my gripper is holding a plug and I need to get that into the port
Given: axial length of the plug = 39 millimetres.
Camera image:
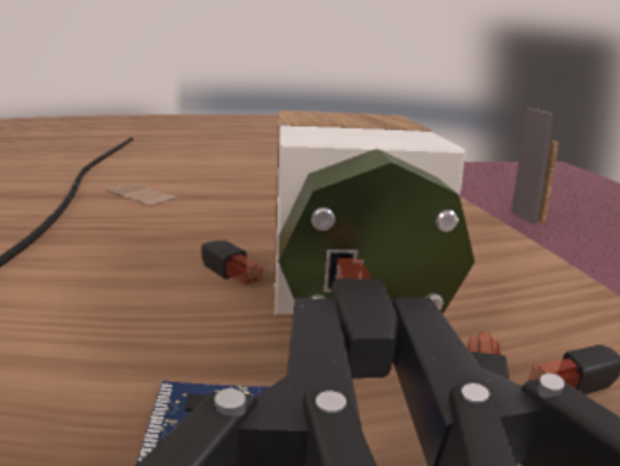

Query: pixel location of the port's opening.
(340, 271)
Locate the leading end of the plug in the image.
(347, 277)
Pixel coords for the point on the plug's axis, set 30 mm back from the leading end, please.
(364, 336)
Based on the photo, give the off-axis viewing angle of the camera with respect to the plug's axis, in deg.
28°
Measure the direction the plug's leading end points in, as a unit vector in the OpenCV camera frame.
[0.02, -0.24, 0.97]
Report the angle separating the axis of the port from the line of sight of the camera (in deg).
27°
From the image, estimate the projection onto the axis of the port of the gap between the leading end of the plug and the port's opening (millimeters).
7.5 mm
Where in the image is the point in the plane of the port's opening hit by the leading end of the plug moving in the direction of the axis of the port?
(344, 265)
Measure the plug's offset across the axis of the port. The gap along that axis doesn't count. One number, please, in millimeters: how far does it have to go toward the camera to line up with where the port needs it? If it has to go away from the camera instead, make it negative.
-1.4 mm
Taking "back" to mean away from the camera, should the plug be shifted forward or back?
back
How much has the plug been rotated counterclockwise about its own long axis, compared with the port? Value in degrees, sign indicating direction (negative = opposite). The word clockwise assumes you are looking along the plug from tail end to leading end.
0
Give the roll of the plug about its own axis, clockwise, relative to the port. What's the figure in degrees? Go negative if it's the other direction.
0
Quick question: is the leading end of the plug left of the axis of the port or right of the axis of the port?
Right
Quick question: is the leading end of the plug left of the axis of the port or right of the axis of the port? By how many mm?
Right, 1.6 mm
